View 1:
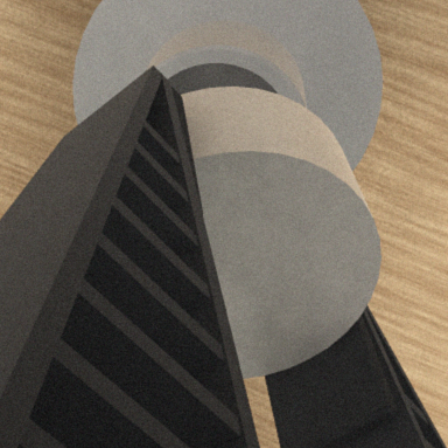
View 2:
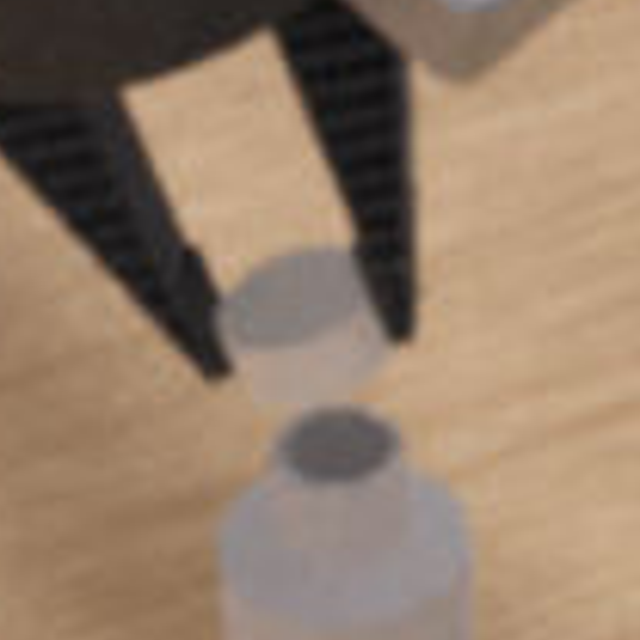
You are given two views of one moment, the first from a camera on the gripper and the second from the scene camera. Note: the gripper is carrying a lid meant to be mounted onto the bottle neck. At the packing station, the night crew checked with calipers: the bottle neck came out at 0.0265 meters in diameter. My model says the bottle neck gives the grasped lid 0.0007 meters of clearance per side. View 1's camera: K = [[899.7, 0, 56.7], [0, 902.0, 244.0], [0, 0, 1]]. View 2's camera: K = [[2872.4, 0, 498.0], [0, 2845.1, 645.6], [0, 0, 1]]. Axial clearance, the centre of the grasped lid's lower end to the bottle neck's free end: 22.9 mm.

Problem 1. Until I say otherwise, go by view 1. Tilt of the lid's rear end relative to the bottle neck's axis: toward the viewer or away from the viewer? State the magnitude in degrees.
Away, 11°
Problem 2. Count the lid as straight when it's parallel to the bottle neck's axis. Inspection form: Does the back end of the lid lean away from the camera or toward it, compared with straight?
The back end leans 11° away from the camera.
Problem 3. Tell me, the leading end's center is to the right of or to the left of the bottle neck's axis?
Right
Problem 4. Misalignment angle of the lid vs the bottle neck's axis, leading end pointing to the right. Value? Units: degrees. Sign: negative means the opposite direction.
-11
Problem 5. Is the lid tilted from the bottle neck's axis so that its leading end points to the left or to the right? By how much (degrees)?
Left, 11°
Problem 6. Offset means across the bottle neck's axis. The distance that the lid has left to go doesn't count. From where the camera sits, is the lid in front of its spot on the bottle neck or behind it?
behind
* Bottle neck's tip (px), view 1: (214, 138)
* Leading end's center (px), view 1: (218, 202)
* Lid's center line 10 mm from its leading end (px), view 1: (228, 251)
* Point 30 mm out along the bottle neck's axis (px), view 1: (199, 217)
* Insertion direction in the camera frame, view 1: [0.21, -0.40, 0.89]
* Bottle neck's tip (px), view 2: (337, 446)
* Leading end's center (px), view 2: (320, 357)
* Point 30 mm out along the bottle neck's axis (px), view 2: (327, 324)
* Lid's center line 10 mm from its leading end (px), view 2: (302, 316)
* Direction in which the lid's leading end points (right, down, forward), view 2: [0.28, 0.69, 0.66]
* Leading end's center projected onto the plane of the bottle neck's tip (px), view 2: (327, 448)
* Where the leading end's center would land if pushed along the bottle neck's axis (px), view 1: (226, 144)
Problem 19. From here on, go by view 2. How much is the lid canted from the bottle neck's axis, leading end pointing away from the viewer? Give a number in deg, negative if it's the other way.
-2
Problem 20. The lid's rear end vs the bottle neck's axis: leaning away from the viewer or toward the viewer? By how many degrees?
Away, 2°
